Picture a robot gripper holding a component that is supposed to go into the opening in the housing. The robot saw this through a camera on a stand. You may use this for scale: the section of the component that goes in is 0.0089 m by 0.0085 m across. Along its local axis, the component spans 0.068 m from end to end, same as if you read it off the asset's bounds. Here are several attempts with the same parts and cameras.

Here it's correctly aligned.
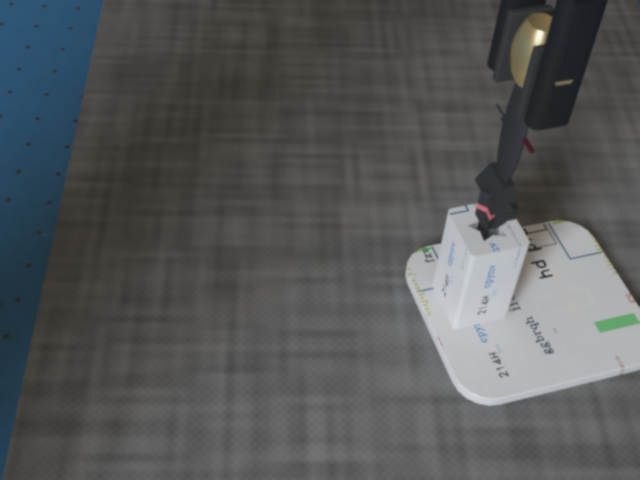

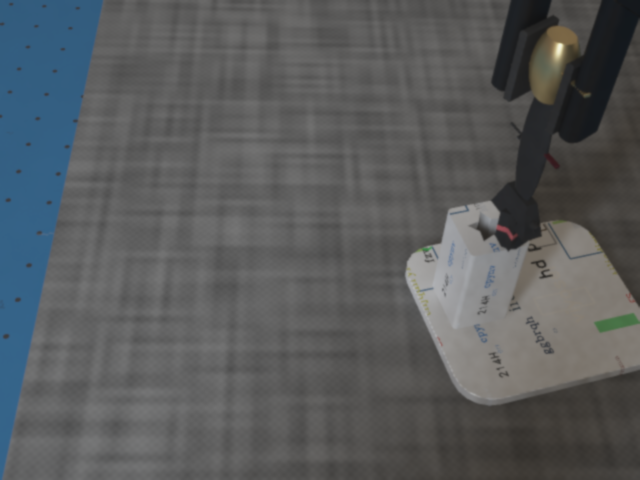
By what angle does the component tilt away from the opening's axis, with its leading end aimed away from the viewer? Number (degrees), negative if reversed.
-2
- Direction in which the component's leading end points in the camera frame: [-0.03, 0.69, 0.72]

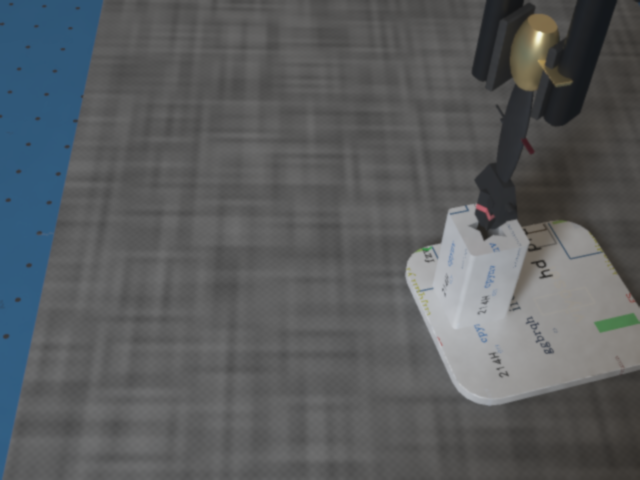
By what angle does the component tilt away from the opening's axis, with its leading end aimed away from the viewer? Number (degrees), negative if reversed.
0
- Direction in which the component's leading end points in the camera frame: [-0.05, 0.66, 0.75]

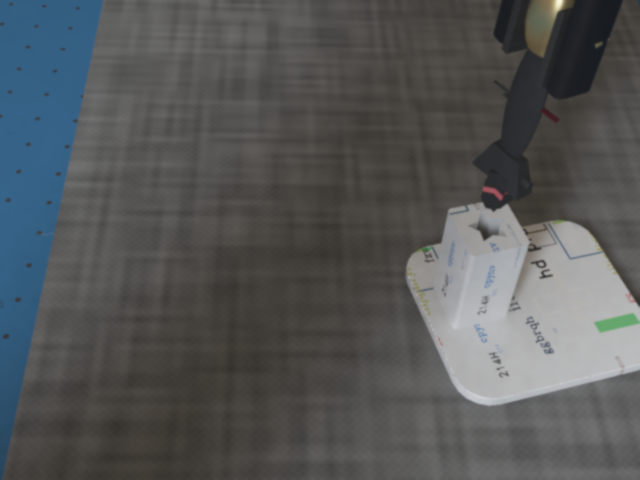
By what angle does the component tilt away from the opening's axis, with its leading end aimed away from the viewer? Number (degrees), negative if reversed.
-2
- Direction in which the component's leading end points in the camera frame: [-0.09, 0.68, 0.73]

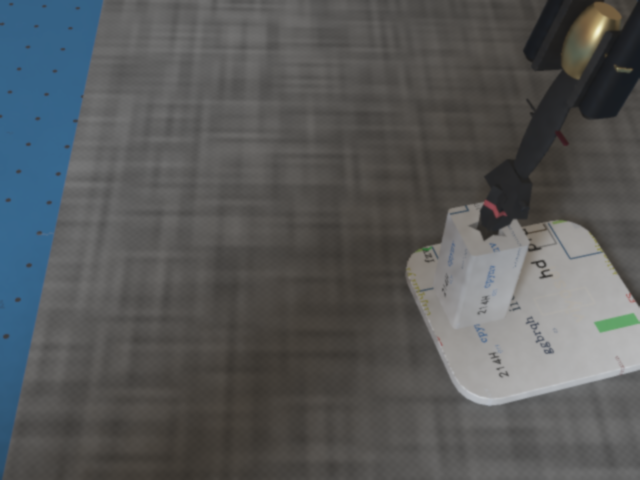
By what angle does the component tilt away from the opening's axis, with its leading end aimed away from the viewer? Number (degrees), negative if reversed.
-10
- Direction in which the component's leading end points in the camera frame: [-0.27, 0.71, 0.65]

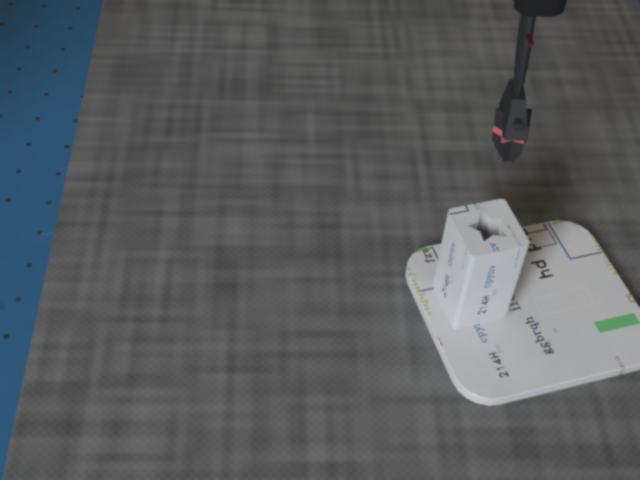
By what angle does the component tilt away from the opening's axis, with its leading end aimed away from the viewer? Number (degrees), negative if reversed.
-8
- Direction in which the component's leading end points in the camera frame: [0.01, 0.77, 0.64]

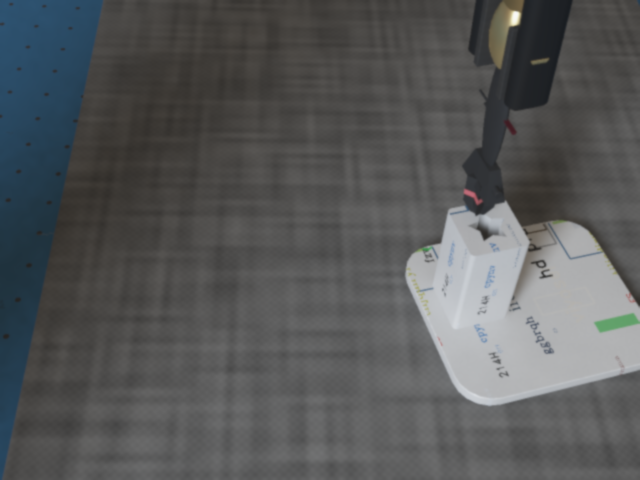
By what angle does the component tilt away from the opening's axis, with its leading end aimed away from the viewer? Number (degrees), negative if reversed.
-1
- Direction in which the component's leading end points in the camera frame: [-0.01, 0.68, 0.73]

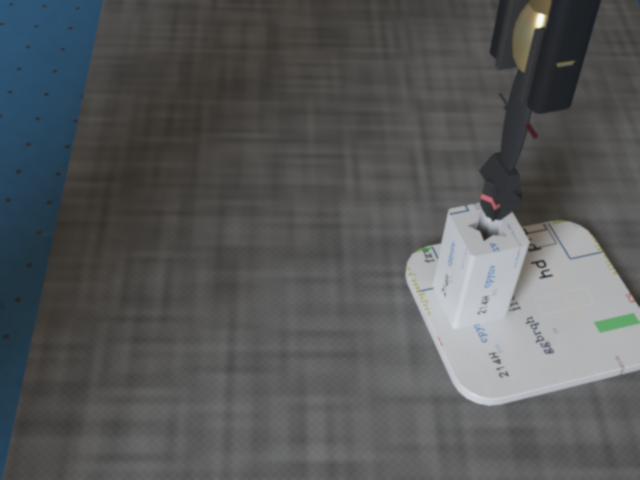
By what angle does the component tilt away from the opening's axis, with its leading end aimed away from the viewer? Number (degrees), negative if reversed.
-2
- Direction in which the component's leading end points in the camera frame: [-0.03, 0.69, 0.72]
